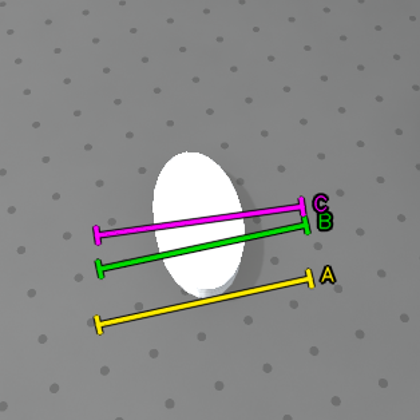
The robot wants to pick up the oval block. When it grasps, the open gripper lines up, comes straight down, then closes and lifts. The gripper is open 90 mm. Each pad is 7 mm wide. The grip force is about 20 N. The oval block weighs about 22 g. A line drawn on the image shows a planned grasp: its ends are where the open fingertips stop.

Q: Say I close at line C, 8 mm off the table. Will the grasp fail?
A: No
